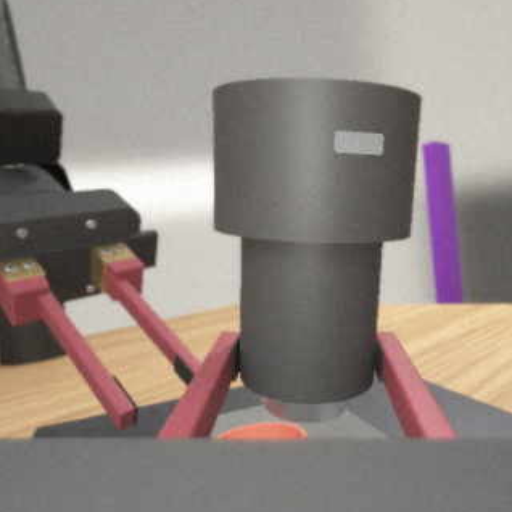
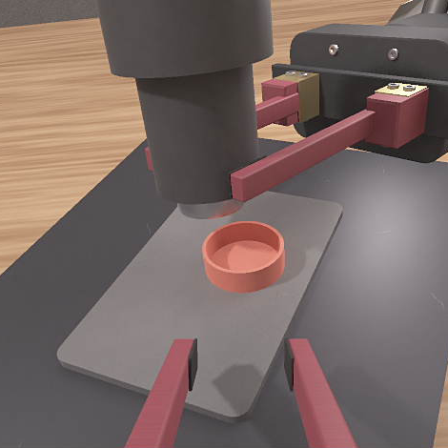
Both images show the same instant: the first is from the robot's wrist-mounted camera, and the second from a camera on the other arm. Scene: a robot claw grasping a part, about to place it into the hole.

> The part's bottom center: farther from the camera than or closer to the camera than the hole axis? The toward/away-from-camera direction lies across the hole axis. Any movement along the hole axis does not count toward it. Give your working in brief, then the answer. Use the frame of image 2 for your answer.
Image 2: bottom at [212, 205], hole at [242, 245]
Image 1: bottom at [305, 402], hole at [255, 441]
Let g be the gap along the axis, d the offset away from image 2's camera, and s the offset to the right in image 2
s ≈ -10.6 mm
In image 2 it looks 17.8 mm out along the axis: 0.78 g + 0.63 d + 0.02 s = 17.8
In image 1 it looks 9.3 mm out along the axis: 0.93 g - 0.27 d - 0.23 s = 9.3
Solving: g = 11.5 mm, d = 14.3 mm
=> Farther
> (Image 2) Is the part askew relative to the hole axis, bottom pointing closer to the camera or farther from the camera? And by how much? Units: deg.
Closer, 11 degrees
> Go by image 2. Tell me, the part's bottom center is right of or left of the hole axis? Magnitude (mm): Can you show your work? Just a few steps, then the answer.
Bottom at [212, 205], hole at [242, 245]
Gap along the axis ≈ 11.6 mm
Pushed straight in, it lands at [215, 227]
Its miss has a component of 25.2 px left
Scale that way ≈ 2.38 px/mm
Offset = 25.2 / 2.38 = 10.6 mm
=> Left, 10.6 mm
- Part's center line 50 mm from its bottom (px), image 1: [311, 248]
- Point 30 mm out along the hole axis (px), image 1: [244, 351]
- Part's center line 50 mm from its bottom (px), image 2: [194, 76]
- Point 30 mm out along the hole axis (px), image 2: [236, 182]
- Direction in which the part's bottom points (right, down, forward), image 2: [0.10, 0.83, 0.54]
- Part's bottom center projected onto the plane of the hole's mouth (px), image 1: [309, 437]
